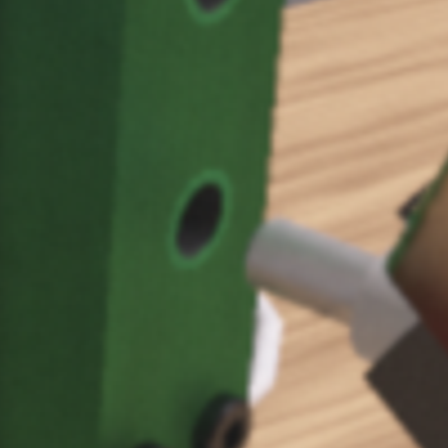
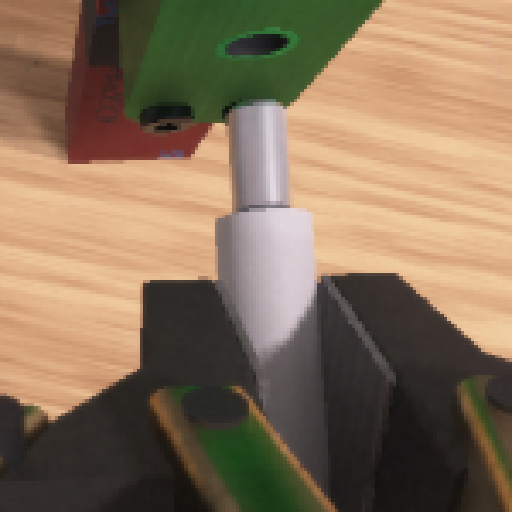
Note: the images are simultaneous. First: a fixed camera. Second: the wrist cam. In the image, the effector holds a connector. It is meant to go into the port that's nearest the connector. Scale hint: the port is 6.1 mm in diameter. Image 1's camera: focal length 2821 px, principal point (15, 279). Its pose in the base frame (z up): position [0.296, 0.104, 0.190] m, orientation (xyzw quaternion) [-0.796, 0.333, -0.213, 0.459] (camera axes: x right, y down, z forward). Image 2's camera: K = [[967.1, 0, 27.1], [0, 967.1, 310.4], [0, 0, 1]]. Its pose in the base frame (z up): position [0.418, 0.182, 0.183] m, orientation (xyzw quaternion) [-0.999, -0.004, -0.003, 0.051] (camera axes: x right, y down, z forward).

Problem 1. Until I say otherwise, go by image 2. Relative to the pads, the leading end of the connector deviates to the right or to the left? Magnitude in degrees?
0°
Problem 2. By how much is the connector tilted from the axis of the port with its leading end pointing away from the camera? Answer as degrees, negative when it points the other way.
1
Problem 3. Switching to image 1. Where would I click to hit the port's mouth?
(199, 219)
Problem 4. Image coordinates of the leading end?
(259, 249)
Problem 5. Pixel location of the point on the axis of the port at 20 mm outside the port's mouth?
(431, 313)
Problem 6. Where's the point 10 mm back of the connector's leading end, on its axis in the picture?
(374, 296)
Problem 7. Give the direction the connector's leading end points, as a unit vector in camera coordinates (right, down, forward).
[-0.76, -0.34, 0.56]
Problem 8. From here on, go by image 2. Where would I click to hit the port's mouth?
(256, 45)
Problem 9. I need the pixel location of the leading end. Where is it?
(255, 104)
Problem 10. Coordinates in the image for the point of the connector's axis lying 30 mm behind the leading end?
(275, 422)
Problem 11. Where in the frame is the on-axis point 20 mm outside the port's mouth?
(273, 251)
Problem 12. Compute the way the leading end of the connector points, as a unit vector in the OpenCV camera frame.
[-0.04, -0.99, 0.11]
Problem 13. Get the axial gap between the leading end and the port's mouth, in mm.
5.8 mm
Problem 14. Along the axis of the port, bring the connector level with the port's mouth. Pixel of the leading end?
(250, 45)
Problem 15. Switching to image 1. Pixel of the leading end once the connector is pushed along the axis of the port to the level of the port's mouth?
(195, 223)
